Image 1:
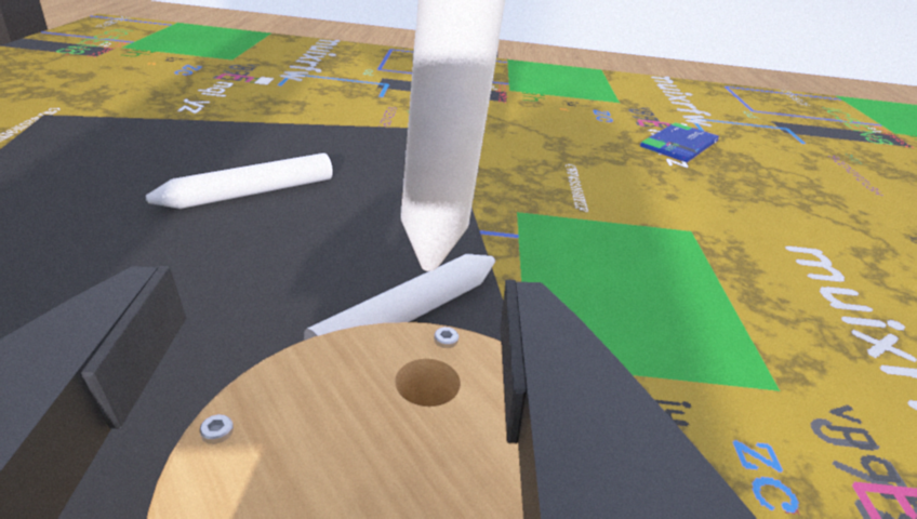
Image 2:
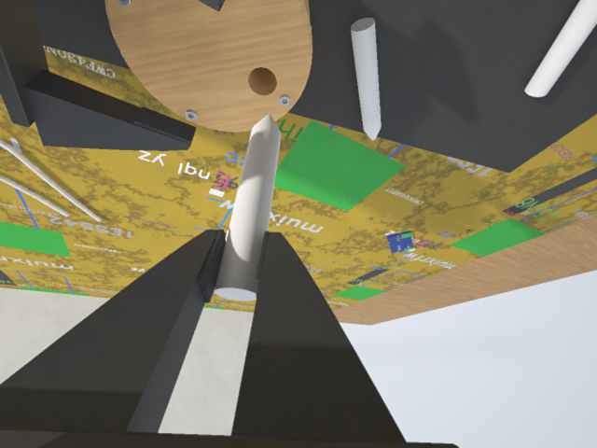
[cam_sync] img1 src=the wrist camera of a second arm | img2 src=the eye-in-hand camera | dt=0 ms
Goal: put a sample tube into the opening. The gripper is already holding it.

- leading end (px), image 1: [429, 266]
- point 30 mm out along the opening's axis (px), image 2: [259, 113]
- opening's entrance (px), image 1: [427, 381]
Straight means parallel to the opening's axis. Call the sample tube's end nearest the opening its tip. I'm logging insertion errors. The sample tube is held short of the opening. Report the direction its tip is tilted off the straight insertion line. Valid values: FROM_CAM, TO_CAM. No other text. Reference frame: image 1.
FROM_CAM
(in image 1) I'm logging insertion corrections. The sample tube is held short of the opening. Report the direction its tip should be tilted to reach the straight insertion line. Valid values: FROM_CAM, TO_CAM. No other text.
TO_CAM
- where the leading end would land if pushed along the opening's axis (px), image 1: [421, 367]
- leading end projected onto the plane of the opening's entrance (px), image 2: [271, 82]
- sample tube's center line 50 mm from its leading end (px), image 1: [455, 52]
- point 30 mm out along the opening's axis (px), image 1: [436, 288]
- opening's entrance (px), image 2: [262, 82]
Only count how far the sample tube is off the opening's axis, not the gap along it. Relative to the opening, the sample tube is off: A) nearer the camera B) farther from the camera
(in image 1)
B
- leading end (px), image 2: [269, 117]
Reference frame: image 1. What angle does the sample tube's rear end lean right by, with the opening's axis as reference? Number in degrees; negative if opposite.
2
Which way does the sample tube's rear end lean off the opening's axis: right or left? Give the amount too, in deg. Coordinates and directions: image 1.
right, 2 deg
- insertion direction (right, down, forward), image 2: [-0.02, -0.85, 0.52]
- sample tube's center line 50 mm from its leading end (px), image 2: [255, 191]
